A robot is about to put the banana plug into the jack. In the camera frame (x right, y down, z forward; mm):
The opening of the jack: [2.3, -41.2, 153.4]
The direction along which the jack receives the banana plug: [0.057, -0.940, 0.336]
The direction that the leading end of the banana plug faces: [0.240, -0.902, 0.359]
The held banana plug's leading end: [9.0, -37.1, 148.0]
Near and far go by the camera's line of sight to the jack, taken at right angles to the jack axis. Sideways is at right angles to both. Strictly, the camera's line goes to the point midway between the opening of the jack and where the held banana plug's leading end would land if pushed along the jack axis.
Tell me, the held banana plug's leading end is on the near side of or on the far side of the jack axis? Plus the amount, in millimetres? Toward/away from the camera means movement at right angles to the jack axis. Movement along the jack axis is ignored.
Near side, 3.6 mm

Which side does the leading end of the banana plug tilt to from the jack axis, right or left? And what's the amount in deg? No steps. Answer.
Right, 11°

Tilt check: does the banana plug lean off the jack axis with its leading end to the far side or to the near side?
Far side

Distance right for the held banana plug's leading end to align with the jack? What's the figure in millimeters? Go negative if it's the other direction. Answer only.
-7.1
